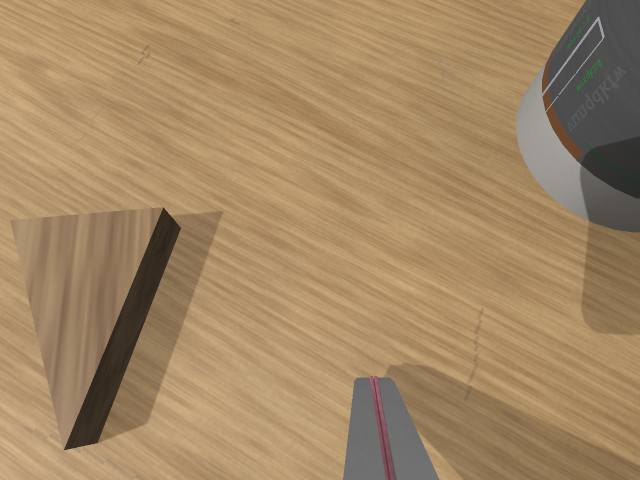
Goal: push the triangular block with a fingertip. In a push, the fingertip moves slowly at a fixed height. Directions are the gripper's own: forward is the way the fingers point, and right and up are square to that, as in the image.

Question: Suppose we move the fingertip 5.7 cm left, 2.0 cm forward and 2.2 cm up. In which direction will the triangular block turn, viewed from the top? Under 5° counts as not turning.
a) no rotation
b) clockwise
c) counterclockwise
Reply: c

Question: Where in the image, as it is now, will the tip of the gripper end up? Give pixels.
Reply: [115, 247]

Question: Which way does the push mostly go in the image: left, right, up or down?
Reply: left

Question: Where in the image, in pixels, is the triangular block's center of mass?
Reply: [95, 290]
